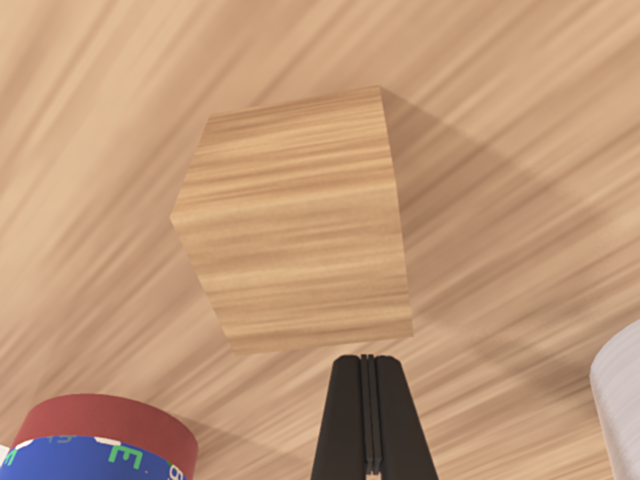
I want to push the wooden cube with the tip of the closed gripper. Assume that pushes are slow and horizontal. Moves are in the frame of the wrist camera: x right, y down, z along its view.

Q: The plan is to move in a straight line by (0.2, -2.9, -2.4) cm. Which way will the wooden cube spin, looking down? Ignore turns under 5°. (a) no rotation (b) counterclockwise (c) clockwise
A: b
